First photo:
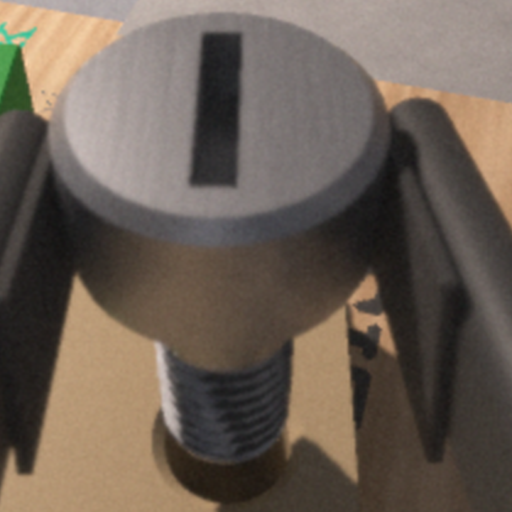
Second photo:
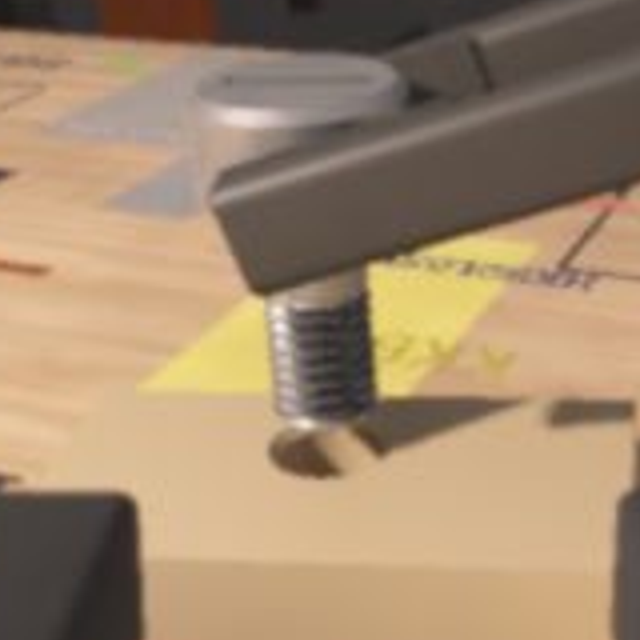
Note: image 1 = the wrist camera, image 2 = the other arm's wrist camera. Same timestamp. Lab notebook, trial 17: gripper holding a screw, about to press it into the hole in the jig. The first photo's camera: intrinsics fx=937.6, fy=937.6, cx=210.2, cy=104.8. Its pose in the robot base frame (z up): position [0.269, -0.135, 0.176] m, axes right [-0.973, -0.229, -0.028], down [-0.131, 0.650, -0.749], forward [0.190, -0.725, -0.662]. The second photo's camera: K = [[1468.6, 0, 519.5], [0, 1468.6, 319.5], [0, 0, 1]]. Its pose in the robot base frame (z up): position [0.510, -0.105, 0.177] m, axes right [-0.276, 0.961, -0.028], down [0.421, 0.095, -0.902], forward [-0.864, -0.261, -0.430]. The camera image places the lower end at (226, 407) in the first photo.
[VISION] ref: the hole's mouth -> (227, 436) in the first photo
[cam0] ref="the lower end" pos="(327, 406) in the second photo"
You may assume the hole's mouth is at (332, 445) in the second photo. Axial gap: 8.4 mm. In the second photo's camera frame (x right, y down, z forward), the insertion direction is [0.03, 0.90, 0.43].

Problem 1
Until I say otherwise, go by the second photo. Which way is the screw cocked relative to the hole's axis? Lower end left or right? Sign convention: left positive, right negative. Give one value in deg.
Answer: 0
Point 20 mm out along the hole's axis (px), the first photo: (224, 365)
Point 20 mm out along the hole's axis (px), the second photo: (323, 351)
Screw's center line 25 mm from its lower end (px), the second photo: (316, 284)
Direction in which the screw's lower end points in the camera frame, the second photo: [0.03, 0.90, 0.43]
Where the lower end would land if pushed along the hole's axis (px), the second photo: (331, 445)
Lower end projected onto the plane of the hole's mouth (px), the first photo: (227, 435)
